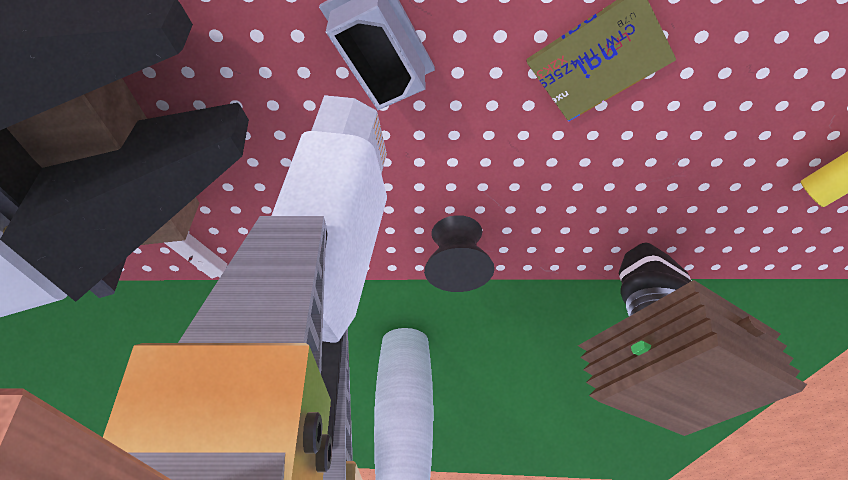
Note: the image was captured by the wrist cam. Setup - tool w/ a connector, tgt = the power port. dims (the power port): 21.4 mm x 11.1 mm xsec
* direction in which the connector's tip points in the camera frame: [0.19, -0.87, 0.45]
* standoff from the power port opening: 24 mm
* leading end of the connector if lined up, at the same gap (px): (372, 119)
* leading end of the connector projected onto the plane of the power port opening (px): (365, 72)
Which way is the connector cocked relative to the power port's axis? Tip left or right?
right
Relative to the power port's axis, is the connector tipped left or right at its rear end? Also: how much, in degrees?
9 degrees left
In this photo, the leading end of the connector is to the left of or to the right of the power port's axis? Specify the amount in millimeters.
3 mm left
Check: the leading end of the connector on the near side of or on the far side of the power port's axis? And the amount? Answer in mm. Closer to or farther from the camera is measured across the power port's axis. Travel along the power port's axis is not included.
3 mm to the far side
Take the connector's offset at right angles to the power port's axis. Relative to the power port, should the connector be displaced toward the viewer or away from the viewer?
Toward the viewer
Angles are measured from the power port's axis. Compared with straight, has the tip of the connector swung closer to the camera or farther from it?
closer
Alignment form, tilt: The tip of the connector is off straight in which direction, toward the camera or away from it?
The tip is off straight by 17° toward the camera.
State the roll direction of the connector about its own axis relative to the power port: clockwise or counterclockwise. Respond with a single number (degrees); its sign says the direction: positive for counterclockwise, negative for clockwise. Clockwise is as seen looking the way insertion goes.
-23
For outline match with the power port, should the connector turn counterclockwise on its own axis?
yes
